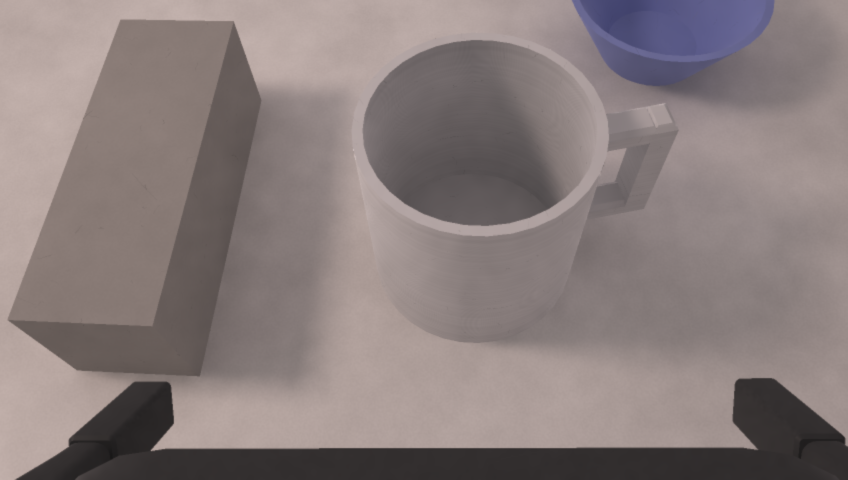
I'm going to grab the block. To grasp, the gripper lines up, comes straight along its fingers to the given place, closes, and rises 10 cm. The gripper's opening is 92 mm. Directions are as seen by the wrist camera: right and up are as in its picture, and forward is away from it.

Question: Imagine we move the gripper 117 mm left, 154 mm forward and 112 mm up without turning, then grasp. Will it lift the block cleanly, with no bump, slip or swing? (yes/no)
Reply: no
